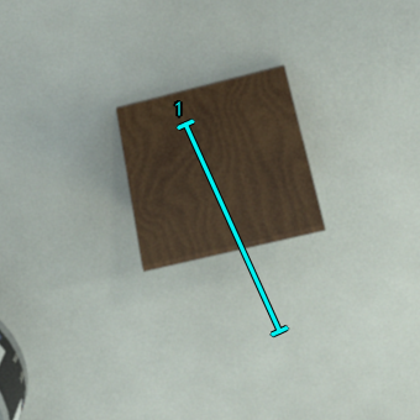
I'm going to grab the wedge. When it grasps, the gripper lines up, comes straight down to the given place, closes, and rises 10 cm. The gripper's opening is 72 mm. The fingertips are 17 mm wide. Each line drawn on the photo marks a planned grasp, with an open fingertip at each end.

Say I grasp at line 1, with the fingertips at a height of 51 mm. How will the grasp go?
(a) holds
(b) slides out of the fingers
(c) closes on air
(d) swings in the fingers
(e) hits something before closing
c
